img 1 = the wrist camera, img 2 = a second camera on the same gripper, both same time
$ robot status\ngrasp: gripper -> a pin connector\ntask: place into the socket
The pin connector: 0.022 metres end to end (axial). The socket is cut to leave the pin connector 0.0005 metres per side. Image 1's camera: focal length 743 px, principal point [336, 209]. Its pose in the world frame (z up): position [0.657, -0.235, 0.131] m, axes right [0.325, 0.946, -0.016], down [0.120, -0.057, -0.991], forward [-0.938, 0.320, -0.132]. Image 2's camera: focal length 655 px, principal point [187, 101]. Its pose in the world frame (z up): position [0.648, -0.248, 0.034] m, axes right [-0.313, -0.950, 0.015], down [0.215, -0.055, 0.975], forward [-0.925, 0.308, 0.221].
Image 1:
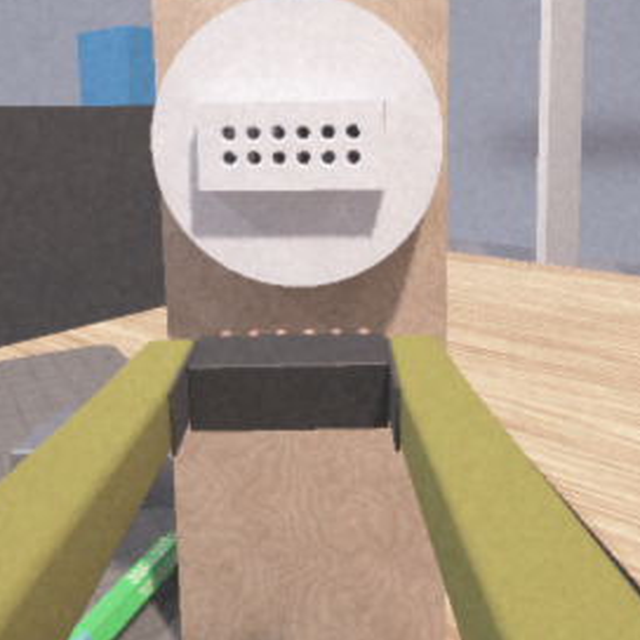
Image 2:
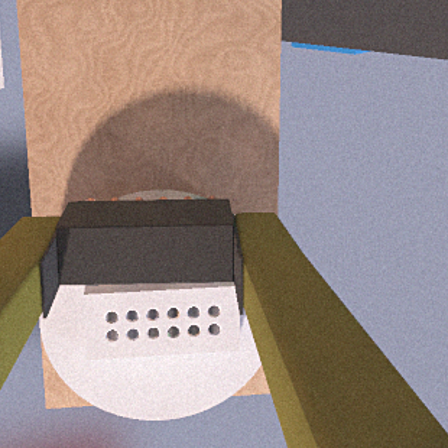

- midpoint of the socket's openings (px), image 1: [290, 146]
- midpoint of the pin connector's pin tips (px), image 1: [295, 347]
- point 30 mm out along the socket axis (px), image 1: [266, 154]
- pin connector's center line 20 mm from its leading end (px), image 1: [289, 392]
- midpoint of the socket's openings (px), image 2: [163, 323]
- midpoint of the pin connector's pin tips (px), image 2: [151, 212]
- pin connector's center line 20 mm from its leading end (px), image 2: [146, 250]
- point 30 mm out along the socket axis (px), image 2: [170, 403]
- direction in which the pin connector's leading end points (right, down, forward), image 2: [-0.01, -0.18, 0.98]
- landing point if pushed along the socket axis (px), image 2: [149, 184]
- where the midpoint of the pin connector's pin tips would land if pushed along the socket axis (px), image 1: [306, 321]

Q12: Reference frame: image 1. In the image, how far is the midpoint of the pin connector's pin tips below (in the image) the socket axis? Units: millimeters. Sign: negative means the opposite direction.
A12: 36.6

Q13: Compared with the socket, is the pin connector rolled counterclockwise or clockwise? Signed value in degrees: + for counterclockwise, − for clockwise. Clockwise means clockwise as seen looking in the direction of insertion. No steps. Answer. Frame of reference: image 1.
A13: 0

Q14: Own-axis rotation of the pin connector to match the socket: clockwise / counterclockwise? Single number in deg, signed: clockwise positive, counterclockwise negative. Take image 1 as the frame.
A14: 0

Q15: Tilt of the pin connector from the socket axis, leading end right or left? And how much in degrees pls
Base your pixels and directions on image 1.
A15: left, 4°

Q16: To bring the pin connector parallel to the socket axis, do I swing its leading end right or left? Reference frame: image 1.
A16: right

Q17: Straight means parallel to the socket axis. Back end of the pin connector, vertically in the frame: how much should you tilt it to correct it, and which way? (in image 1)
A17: 3°, up

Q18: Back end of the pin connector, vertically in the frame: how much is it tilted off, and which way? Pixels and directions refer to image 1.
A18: 3°, down

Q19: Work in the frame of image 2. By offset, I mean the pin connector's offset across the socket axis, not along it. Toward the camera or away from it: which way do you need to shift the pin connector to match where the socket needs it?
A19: Away

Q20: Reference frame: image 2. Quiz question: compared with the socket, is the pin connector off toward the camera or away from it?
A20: Toward it
